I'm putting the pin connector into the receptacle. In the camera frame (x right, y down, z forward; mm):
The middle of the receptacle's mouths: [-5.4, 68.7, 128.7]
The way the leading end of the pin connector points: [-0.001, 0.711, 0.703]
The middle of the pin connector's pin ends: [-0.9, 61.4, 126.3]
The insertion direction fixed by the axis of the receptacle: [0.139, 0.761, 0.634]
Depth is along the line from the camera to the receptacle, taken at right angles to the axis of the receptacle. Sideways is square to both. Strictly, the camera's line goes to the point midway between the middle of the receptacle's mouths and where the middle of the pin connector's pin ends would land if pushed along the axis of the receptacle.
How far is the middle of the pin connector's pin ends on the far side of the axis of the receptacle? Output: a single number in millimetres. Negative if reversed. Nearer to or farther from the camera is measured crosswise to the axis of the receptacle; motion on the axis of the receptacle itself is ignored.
0.7
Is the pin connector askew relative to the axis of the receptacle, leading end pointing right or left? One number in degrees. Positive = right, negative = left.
-6
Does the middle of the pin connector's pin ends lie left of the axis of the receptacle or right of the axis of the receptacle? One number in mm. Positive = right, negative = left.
6.1
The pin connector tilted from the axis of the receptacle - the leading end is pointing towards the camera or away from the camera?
Away
